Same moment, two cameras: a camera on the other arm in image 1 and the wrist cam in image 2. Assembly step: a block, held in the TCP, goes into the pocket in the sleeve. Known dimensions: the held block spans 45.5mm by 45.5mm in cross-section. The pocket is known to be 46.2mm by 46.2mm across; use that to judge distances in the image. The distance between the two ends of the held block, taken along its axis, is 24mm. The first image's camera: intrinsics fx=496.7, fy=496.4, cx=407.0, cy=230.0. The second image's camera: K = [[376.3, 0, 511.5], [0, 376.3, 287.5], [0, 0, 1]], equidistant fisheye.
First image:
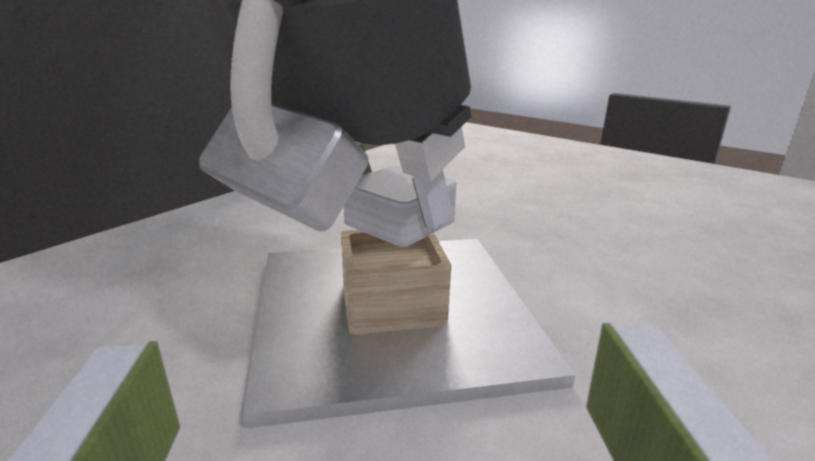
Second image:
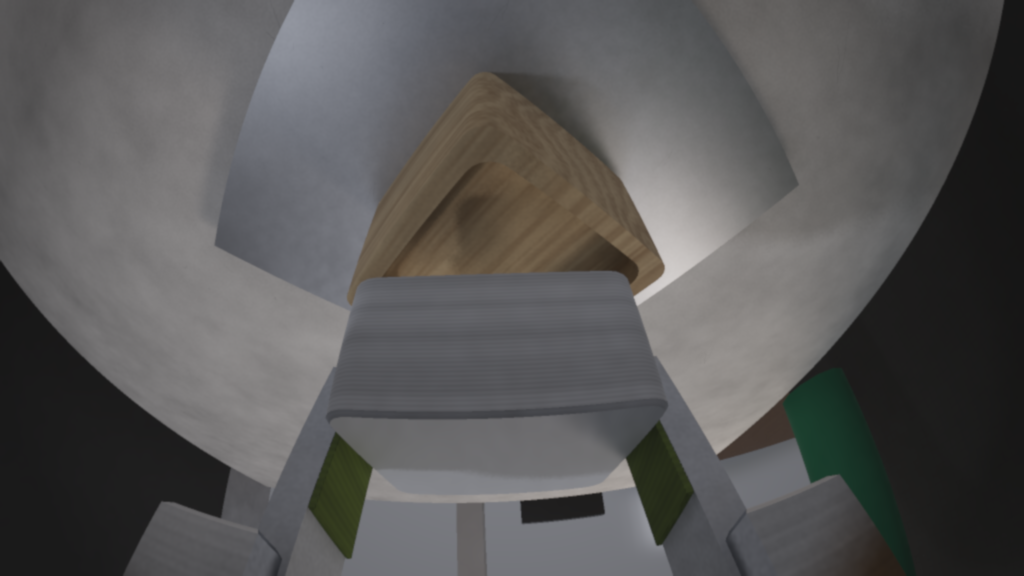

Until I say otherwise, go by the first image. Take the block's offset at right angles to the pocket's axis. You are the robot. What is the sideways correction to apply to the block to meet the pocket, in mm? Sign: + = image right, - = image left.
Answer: -3.6 mm

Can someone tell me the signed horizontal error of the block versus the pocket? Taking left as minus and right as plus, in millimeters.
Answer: +3.6 mm
